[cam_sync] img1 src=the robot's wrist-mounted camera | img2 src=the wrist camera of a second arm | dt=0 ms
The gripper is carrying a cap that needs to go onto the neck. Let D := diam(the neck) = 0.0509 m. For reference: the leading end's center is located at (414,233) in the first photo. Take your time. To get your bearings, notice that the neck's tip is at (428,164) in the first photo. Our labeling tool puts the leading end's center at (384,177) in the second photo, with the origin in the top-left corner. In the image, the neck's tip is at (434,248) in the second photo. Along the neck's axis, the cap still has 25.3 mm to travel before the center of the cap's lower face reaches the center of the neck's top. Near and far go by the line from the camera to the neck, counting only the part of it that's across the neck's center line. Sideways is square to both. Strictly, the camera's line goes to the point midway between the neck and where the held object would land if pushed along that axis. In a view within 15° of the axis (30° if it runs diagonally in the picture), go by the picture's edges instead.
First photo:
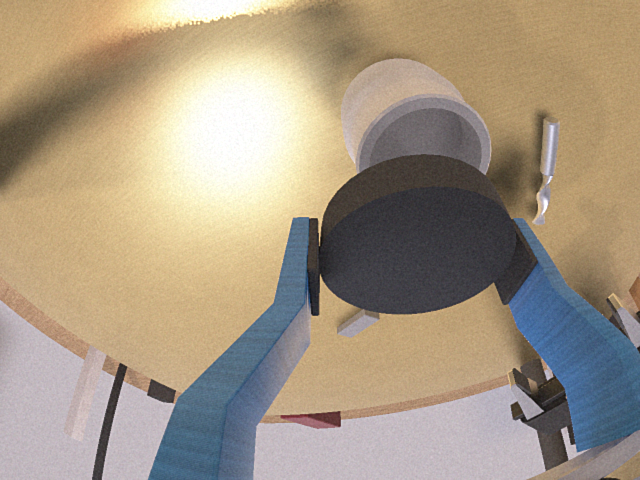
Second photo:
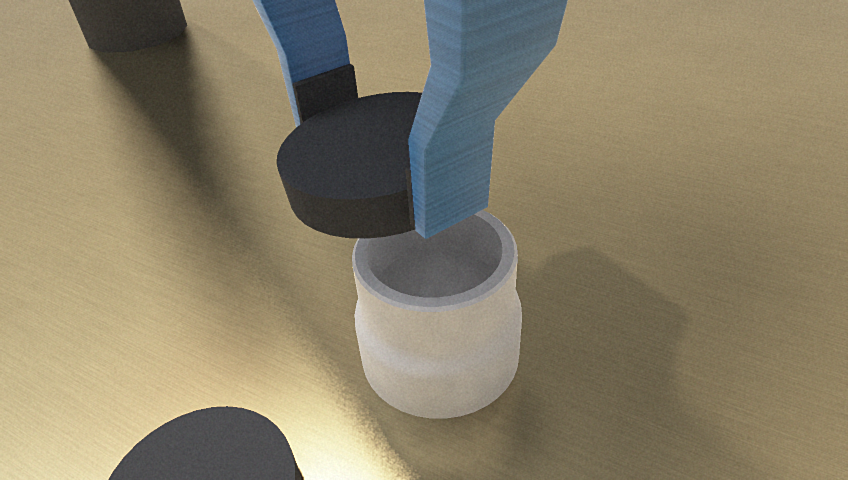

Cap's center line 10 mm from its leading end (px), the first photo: (418,260)
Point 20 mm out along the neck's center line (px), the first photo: (446,198)
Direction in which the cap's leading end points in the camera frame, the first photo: [0.07, -0.75, 0.66]
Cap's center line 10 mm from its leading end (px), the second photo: (377,146)
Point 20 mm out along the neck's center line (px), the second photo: (431,195)
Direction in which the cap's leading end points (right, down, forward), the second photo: [0.14, 0.76, 0.63]
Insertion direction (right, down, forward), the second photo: [0.05, 0.76, 0.65]
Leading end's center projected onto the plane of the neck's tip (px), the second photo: (392,244)
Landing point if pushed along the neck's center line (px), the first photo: (397,184)
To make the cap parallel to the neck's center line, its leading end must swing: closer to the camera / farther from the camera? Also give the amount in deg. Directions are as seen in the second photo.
Farther, 1 deg
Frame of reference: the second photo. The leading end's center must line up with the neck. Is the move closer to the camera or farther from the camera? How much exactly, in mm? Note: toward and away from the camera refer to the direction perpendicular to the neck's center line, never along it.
Closer, 3.6 mm
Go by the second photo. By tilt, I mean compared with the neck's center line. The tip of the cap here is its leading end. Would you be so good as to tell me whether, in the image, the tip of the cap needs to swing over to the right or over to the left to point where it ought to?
It needs to swing 5° over to the left.
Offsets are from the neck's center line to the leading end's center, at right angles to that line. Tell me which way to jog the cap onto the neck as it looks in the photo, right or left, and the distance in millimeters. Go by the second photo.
Right, 12.8 millimeters
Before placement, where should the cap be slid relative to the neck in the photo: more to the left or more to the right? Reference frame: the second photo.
It should be slid more to the right.
